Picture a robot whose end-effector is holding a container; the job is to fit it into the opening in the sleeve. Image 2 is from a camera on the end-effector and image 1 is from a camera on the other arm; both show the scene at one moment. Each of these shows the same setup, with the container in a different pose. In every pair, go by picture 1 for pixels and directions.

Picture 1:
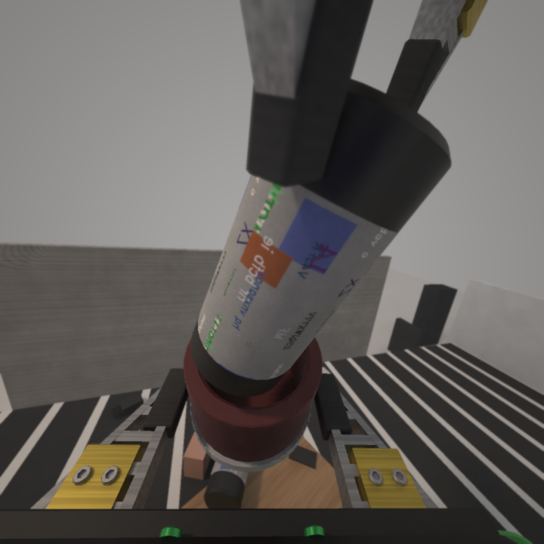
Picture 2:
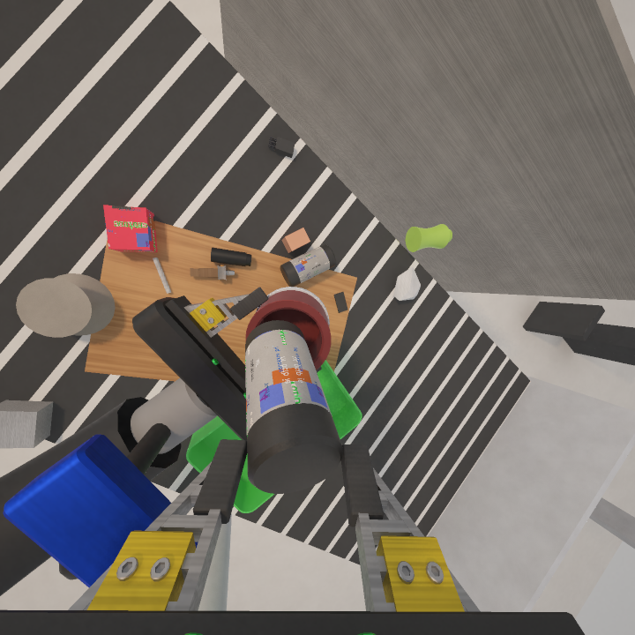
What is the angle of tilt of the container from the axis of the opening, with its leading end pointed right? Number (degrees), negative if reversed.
-20
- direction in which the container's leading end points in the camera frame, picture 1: [-0.42, 0.78, 0.47]

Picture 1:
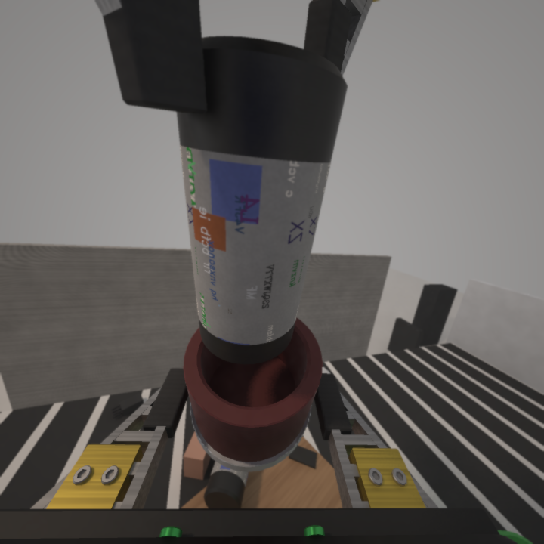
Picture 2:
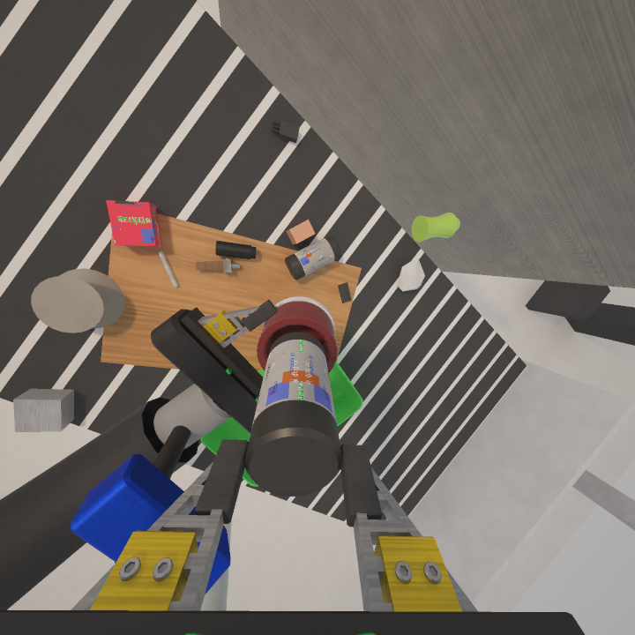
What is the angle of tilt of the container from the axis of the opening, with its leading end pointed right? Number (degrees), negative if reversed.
-1
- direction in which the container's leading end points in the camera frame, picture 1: [-0.10, 0.85, 0.52]

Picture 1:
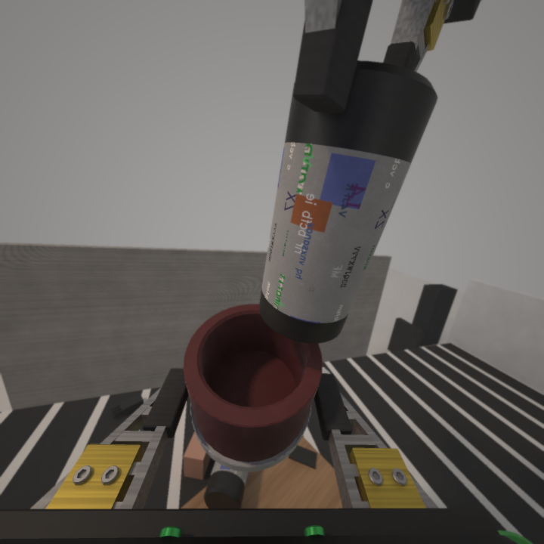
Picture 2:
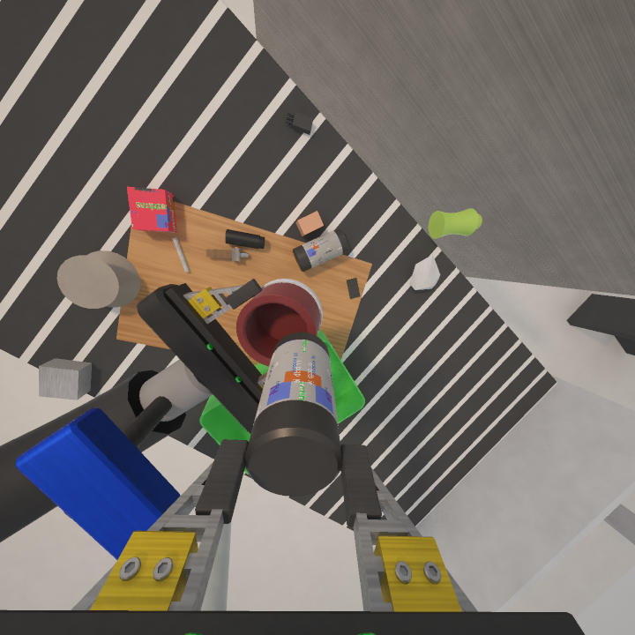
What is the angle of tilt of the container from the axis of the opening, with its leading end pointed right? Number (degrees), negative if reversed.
-3
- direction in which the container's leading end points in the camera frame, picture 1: [-0.15, 0.87, 0.47]

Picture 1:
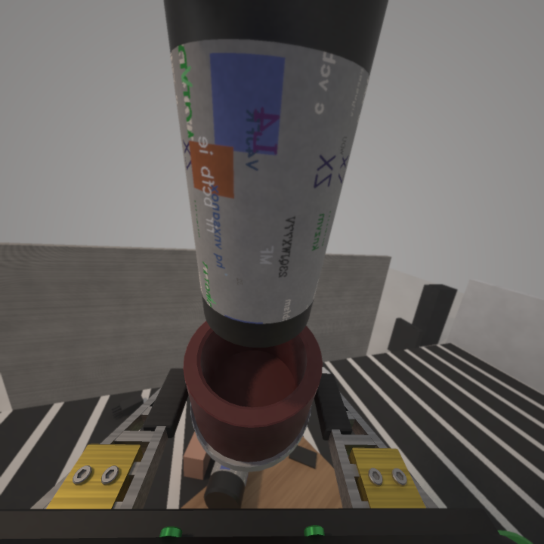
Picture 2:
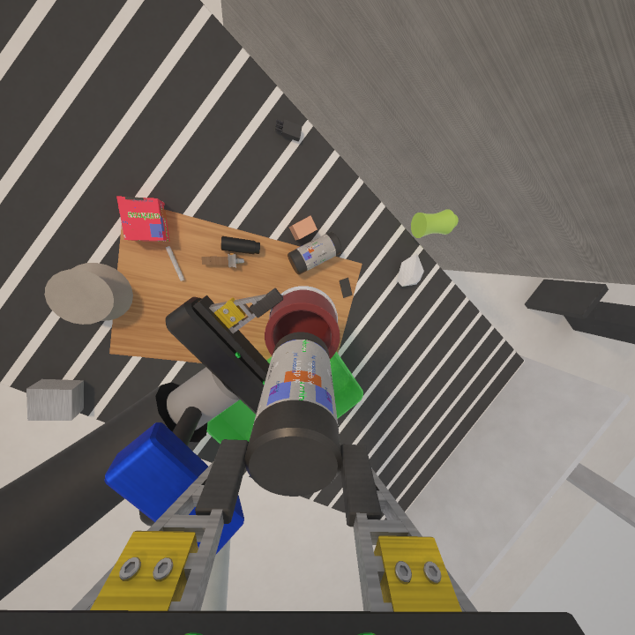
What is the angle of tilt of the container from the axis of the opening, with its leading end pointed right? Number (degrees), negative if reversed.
0
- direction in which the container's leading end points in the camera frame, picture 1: [-0.08, 0.83, 0.55]

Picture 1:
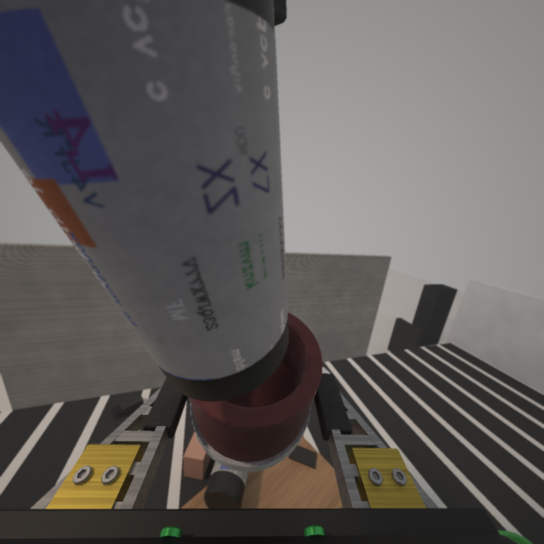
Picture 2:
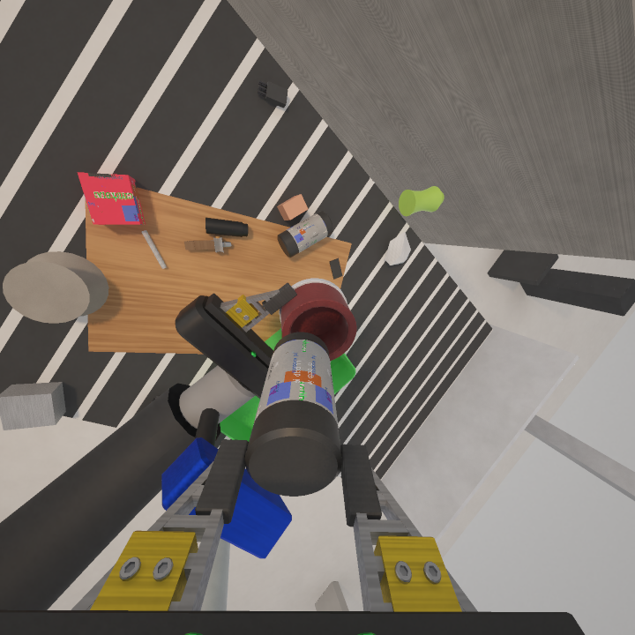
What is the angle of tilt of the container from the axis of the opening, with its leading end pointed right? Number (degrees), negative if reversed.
9
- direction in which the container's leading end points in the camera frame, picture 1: [0.08, 0.81, 0.58]
